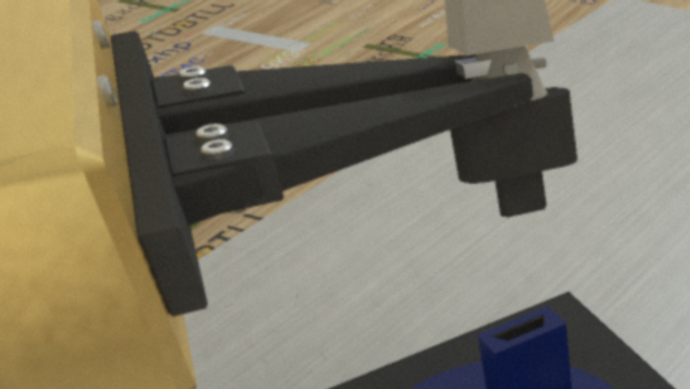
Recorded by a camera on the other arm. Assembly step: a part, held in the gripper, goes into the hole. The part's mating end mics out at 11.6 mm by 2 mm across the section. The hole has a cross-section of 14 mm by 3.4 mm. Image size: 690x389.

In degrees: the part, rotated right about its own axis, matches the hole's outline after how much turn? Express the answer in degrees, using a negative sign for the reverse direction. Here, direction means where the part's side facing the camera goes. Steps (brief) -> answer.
Across its lower end, its midline runs from (503, 217) to (546, 208)
Matched to the hole, that would run from (505, 218) to (544, 207)
So it's rolled about 9° left
Final answer: 9
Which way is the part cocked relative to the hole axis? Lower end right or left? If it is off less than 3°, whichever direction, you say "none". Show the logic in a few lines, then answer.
Lower end at (525, 212)
30 mm back along its center line: (505, 77)
If it were straight, that would be at (511, 87)
The difference has a component of 4.9 px left
At about 4.73 px/mm, that's 4.9 / 4.73 = 1.0 mm
Its tail end leans asin(1.0 / 30) = 2° that way, so its lower end points right
Final answer: none
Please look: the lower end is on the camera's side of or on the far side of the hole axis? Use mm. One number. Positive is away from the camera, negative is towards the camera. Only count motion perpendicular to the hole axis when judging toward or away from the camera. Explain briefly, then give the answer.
Lower end at (525, 212), hole at (522, 329)
Gap along the axis ≈ 29.6 mm
Pushed straight in, it lands at (536, 315)
Its miss has a component of 12.0 px away from the camera
Scale that way ≈ 2.43 px/mm
Offset = 12.0 / 2.43 = 4.9 mm
Final answer: 4.9
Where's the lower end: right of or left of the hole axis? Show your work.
Lower end at (525, 212), hole at (522, 329)
Gap along the axis ≈ 29.6 mm
Pushed straight in, it lands at (536, 315)
Its miss has a component of 16.0 px right
Scale that way ≈ 4.02 px/mm
Offset = 16.0 / 4.02 = 4.0 mm
Final answer: right
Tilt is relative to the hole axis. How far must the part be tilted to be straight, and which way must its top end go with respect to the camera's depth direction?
14 degrees, top end toward the camera
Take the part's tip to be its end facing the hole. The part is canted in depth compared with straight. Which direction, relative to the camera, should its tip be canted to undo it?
Away from the camera
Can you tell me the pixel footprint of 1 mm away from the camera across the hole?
2.5
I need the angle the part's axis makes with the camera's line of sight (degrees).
73
